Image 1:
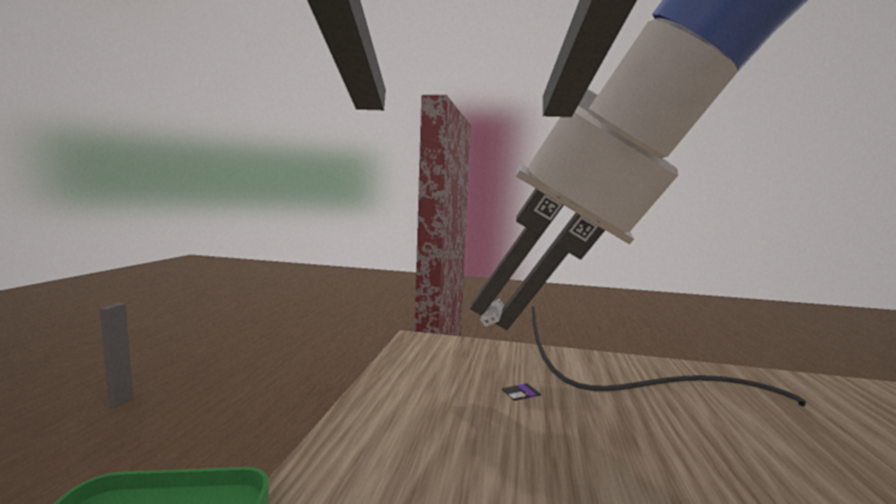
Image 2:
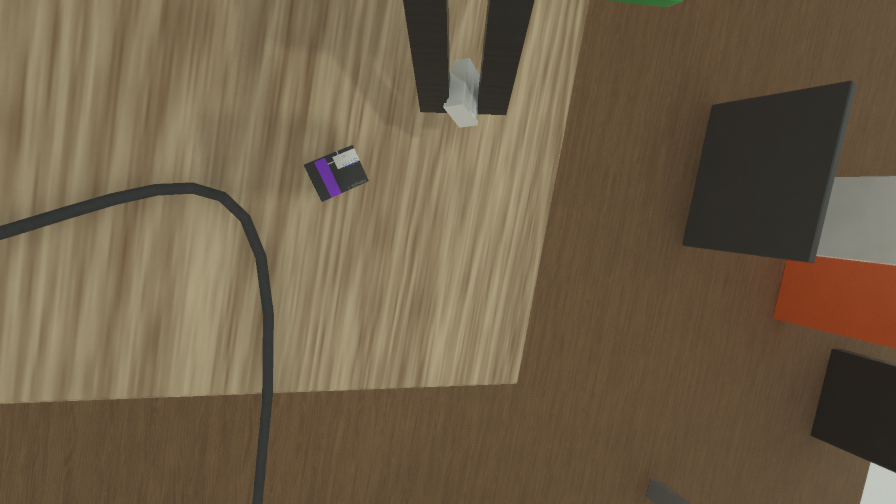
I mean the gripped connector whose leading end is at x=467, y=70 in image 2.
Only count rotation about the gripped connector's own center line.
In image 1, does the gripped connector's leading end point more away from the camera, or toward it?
Toward
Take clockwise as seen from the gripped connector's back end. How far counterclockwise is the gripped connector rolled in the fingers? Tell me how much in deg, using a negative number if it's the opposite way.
25.3
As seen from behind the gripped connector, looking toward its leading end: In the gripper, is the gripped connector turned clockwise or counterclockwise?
Counterclockwise
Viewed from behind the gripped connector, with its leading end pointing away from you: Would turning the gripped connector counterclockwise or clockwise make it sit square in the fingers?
Clockwise
